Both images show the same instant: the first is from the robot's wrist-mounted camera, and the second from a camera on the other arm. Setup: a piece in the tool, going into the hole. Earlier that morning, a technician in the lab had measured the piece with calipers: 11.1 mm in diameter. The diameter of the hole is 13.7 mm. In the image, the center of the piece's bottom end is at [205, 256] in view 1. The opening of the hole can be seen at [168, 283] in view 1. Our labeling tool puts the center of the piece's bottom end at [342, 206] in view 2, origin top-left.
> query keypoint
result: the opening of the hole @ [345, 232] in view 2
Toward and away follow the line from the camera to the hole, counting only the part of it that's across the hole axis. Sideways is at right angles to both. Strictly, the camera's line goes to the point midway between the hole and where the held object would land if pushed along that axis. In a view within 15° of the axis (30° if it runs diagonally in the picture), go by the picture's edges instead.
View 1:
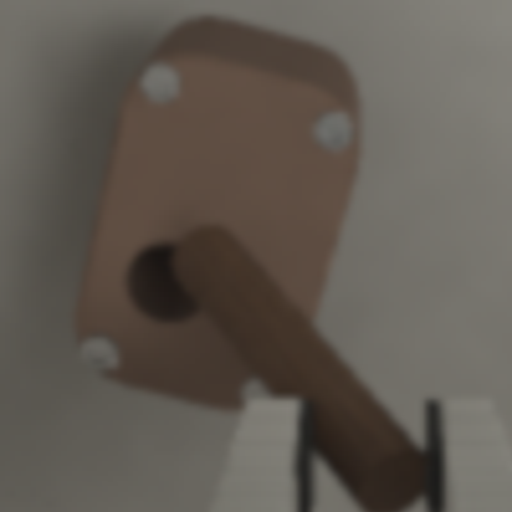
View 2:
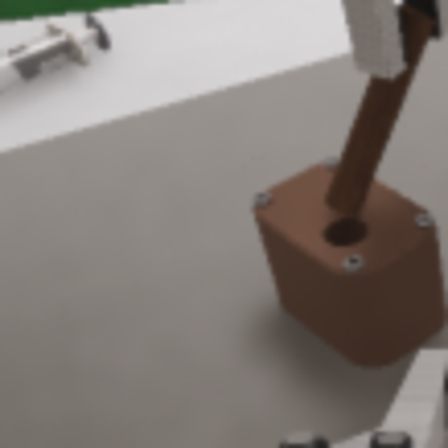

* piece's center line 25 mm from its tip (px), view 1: [275, 339]
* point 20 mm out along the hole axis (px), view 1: [152, 325]
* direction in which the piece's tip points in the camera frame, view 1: [-0.47, -0.56, 0.68]
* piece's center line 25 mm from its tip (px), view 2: [371, 131]
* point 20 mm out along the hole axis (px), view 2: [333, 176]
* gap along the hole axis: 3.1 mm
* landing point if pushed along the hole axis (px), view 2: [343, 215]
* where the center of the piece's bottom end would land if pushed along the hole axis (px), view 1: [207, 250]

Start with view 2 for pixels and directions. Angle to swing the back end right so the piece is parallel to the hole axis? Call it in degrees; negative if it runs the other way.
-30

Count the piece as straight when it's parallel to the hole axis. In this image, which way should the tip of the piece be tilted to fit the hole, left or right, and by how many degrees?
Right, 30 degrees

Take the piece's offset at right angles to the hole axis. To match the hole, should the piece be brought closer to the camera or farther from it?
Closer

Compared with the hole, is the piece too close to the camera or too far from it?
Too far

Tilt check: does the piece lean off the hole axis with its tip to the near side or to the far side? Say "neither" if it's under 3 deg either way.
near side

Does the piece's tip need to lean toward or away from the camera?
It needs to lean away from the camera.

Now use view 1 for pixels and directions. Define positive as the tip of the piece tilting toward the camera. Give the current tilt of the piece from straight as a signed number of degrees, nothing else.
4

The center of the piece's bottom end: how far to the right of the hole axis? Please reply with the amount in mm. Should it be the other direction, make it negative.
4.1

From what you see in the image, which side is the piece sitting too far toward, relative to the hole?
The right
